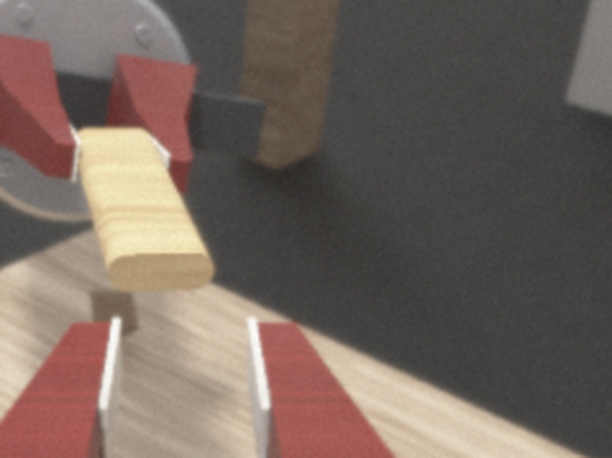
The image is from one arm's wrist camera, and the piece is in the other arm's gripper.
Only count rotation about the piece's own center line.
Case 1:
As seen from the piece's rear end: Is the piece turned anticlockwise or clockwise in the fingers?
Clockwise

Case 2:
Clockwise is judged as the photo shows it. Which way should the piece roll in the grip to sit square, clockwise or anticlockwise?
Clockwise

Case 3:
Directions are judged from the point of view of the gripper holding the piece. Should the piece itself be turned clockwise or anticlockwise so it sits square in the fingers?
Anticlockwise

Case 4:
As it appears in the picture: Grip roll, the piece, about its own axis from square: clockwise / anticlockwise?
Anticlockwise
